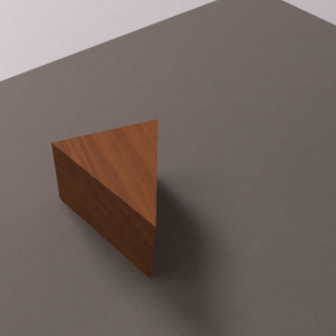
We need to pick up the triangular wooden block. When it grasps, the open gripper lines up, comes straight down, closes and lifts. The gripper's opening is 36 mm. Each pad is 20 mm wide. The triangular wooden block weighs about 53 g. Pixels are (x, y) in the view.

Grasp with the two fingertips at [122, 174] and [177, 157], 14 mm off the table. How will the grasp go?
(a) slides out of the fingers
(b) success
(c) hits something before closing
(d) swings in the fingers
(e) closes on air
c
